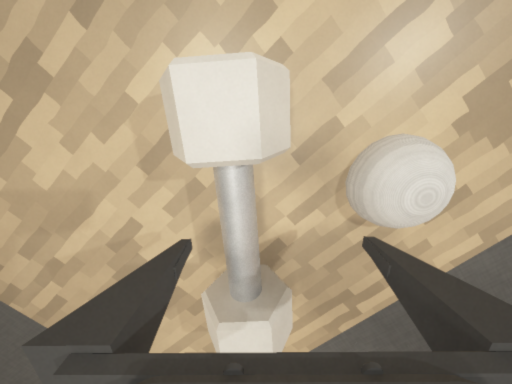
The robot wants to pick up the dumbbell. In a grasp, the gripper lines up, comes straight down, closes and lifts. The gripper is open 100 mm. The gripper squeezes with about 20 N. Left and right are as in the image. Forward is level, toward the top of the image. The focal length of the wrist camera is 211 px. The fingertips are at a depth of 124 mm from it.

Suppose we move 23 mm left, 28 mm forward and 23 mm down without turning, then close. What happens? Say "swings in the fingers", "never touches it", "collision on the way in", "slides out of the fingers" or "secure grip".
swings in the fingers

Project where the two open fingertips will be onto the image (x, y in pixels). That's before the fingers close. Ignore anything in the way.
(162, 185) and (317, 182)

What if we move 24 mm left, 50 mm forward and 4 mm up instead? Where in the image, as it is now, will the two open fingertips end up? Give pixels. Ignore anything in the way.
(130, 160) and (333, 157)

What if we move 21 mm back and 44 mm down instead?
(210, 235) and (332, 234)

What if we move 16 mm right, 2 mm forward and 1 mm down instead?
(219, 238) and (390, 236)
